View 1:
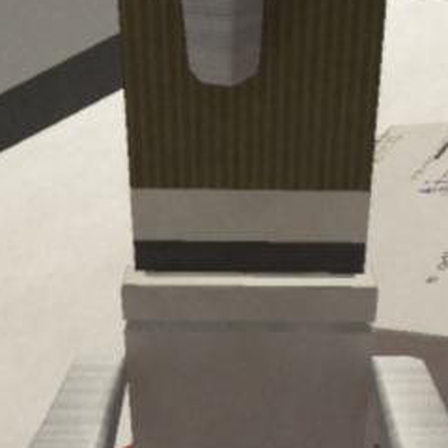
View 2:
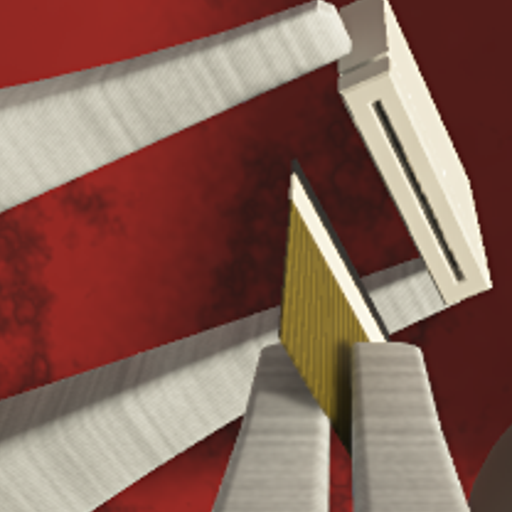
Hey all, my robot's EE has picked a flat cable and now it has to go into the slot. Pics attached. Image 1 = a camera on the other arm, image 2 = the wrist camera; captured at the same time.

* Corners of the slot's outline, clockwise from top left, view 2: (371, 105), (379, 102), (463, 279), (456, 282)
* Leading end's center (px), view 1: (249, 272)
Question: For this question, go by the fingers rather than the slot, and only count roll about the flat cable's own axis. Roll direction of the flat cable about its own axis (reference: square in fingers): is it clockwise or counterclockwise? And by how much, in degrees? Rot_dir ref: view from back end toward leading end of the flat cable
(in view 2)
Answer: Counterclockwise, 25 deg
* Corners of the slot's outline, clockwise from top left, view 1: (147, 272), (352, 274), (352, 277), (146, 275)
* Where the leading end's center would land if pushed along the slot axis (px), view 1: (249, 314)
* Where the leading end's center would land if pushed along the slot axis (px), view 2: (342, 228)
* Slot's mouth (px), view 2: (419, 196)
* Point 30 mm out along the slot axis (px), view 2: (437, 334)
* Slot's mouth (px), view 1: (249, 274)
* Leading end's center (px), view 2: (343, 250)
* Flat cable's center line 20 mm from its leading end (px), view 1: (251, 97)
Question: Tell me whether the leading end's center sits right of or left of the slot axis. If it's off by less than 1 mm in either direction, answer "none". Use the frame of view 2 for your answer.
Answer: Left
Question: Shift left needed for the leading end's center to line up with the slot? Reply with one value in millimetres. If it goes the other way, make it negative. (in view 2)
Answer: -9.6
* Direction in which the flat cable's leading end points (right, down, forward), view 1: [-0.02, 0.87, 0.49]
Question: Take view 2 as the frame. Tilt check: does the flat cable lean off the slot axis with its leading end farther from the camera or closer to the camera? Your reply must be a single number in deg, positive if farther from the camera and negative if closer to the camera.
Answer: 0
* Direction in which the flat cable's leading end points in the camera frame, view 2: [-0.01, -0.53, 0.85]
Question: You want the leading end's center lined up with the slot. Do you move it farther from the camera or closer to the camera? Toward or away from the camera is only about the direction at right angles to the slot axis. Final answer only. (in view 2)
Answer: Closer
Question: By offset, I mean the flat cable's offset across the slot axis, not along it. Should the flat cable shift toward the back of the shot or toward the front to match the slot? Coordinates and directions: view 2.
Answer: Toward the front
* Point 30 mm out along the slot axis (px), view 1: (251, 32)
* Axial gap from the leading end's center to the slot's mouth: 5.5 mm
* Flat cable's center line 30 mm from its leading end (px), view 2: (343, 404)
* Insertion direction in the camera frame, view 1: [-0.01, 0.87, 0.49]
